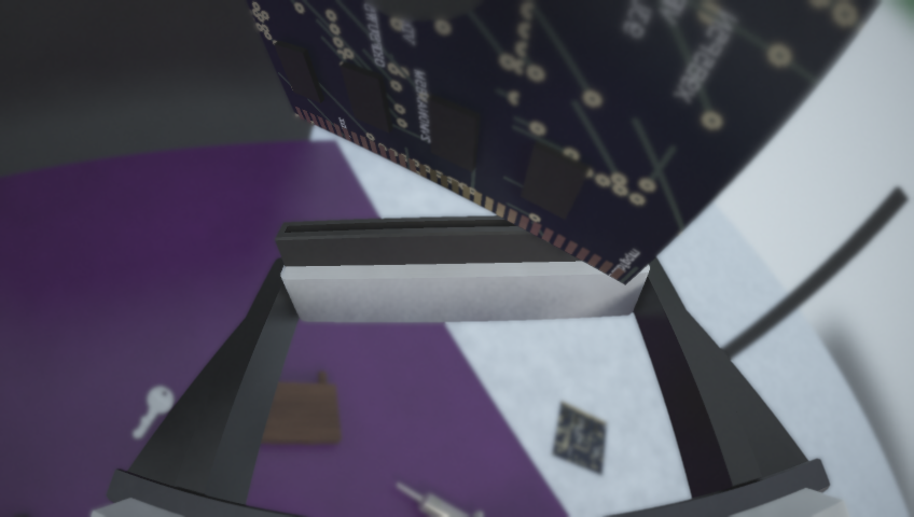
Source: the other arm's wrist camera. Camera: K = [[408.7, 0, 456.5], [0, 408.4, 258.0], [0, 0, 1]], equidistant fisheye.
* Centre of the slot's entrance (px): (464, 223)
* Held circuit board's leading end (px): (442, 183)
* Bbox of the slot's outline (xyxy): [288, 219, 640, 232]
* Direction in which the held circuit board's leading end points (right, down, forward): [0.00, 0.38, 0.92]
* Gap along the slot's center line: 8 mm
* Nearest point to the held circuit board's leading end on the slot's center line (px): (463, 182)
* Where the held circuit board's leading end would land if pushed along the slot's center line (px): (445, 224)
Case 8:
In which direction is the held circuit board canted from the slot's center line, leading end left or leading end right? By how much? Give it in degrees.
Left, 0.9°
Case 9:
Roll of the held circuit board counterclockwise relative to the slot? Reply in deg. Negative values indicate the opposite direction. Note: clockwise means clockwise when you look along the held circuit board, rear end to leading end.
-31.1
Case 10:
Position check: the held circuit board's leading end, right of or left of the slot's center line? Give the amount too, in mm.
Left, 3 mm
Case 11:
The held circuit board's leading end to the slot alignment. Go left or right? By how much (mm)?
Right, 3 mm
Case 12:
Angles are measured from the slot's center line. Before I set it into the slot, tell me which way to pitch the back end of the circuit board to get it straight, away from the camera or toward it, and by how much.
Away from the camera by 25.3°
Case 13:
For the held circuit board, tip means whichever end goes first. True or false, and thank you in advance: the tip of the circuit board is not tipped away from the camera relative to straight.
False
